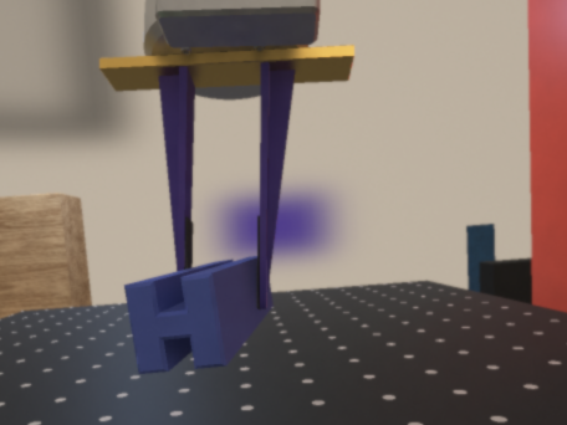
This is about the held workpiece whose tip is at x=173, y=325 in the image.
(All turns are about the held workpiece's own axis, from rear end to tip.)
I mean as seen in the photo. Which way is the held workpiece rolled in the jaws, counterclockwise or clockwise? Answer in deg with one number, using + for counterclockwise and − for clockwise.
8
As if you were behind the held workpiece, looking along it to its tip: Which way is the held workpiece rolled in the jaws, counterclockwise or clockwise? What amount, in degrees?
clockwise, 8°
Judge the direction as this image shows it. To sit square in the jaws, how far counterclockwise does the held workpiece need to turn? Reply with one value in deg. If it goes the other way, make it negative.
-8
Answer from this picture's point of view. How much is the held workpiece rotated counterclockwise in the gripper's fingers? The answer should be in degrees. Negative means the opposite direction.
8
